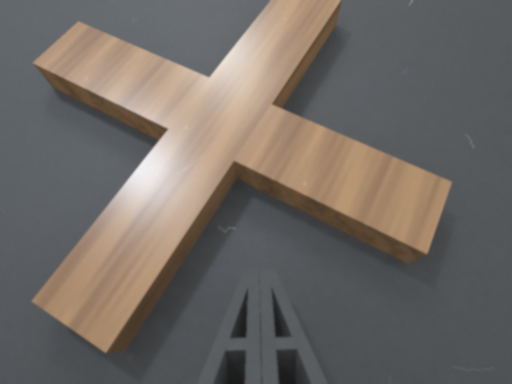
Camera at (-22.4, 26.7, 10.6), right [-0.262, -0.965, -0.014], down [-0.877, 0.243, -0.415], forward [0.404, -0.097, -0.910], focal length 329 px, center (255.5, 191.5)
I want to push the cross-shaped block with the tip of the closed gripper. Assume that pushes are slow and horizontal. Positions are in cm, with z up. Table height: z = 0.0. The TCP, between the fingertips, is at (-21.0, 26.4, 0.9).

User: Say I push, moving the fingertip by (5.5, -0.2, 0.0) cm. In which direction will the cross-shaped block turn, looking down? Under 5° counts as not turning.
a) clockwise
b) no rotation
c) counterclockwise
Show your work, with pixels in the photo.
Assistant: The push goes from (259, 287) to (224, 132).
In the photo, it goes mostly up.
The center of mass is at (222, 127).
The push's line passes through the center of mass.
Pushing up, through the center of mass, slides it with almost no turn.
Answer: b

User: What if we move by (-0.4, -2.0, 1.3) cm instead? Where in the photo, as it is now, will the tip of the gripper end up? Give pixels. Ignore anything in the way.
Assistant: (341, 274)

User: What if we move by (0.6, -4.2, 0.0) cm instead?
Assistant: (386, 231)

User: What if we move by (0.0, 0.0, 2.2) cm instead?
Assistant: (259, 272)
